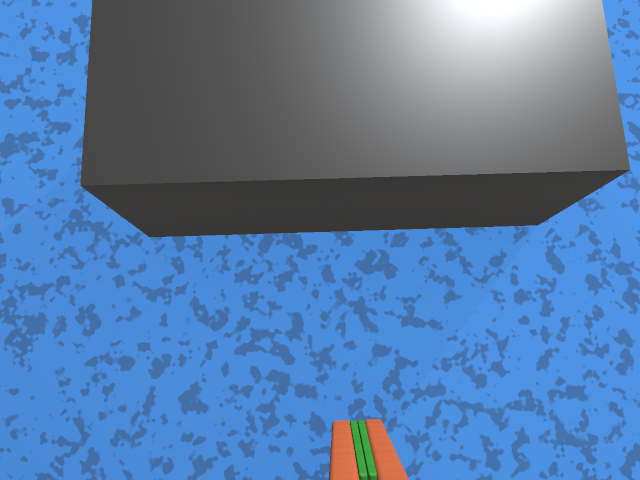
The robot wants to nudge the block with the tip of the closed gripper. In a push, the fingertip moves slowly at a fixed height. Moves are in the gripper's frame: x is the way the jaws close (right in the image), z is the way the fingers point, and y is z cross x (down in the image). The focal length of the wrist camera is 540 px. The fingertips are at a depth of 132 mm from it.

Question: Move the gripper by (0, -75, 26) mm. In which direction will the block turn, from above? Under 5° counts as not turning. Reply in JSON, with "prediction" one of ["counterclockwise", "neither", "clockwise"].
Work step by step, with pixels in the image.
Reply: The push goes from (357, 457) to (343, 152).
In the image, it goes mostly up.
The center of mass is at (346, 124). Projected to the push's height, it's at (343, 144).
The push's line passes through the center of mass.
Pushing up, through the center of mass, slides it with almost no turn.
Answer: {"prediction": "neither"}

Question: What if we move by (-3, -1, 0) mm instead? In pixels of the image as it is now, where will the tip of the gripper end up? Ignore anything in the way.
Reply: (344, 455)

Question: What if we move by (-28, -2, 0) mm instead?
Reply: (241, 454)
